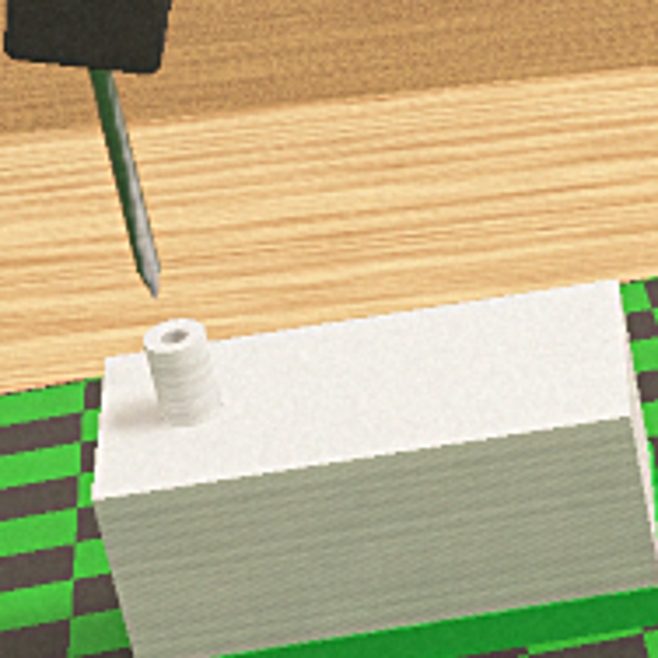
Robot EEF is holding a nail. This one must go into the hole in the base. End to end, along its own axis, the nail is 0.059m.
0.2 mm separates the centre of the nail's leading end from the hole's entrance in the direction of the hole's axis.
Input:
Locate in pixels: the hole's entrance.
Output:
[173, 335]

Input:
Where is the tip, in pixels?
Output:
[156, 299]

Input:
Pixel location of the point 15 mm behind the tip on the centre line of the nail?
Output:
[127, 182]

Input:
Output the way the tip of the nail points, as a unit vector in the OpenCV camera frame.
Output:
[0.08, 0.84, 0.54]

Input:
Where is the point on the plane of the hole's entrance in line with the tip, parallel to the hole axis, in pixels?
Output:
[156, 300]

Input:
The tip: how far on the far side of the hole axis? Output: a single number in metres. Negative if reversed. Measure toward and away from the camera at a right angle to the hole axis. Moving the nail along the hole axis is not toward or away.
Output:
0.009

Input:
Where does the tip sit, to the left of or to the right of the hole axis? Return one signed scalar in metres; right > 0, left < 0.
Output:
-0.001

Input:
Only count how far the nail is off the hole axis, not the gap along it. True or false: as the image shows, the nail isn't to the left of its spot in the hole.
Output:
False
